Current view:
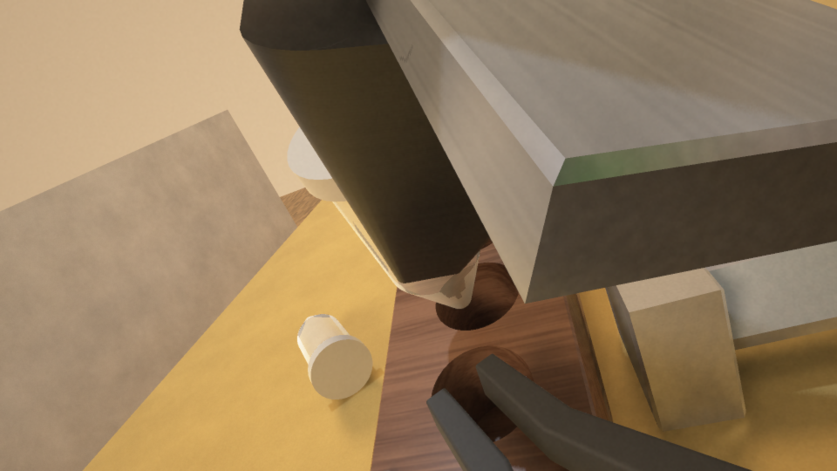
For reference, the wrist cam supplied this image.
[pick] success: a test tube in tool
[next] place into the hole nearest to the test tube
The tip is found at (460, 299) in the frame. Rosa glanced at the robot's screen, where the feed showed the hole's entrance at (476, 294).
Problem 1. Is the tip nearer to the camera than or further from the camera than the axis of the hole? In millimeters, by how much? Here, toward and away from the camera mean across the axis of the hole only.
nearer, 6.5 mm
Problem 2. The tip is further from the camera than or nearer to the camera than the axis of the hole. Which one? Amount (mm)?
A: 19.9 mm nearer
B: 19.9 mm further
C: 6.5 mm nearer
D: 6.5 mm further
C
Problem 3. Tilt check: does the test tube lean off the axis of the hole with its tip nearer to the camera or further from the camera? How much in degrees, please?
further, 10.4°
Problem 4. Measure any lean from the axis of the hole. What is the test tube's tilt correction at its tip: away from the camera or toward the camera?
The tip needs 10.4° toward the camera.
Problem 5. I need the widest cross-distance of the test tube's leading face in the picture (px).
22 px
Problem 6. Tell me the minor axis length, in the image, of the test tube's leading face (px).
18 px
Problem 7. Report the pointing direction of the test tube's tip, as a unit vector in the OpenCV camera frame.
[0.38, 0.62, 0.69]
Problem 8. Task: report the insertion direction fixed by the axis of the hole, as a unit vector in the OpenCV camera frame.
[0.42, 0.72, 0.55]
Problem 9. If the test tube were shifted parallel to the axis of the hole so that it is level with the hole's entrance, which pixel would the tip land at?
(470, 315)
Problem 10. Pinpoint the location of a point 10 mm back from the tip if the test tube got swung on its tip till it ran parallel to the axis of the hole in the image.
(446, 274)
